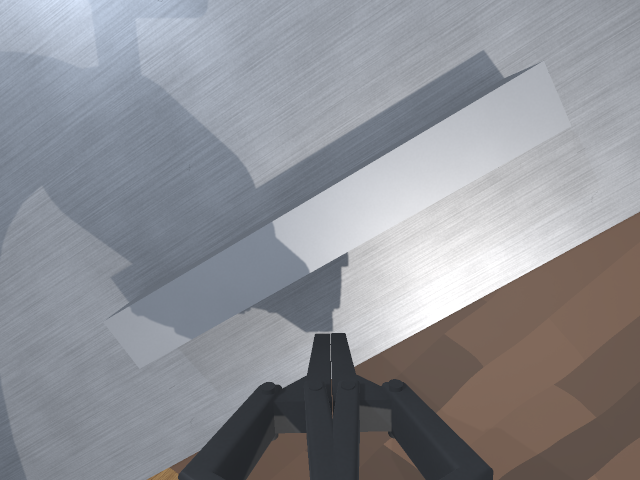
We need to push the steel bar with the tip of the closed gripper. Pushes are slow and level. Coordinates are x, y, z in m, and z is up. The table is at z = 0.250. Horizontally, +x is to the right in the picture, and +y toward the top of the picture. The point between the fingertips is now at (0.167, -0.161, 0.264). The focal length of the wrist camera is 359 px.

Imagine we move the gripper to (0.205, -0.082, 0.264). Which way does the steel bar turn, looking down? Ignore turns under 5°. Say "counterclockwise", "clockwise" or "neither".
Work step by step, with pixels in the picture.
The push goes from (330, 345) to (432, 158).
In the picture, it goes mostly up.
The center of mass is at (321, 224).
The push's line passes right of the center of mass.
Pushing up, right of the center of mass, turns it counterclockwise.
Answer: counterclockwise
